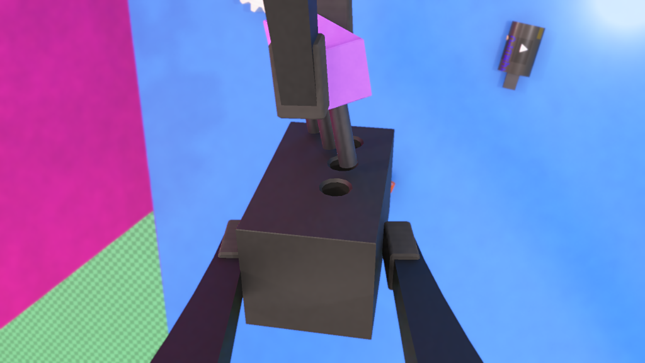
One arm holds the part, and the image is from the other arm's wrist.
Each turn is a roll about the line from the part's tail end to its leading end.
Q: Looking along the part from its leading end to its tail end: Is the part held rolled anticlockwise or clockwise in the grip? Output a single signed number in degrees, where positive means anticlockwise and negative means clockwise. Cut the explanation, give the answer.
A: -32
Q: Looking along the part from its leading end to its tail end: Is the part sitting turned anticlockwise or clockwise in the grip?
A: Clockwise
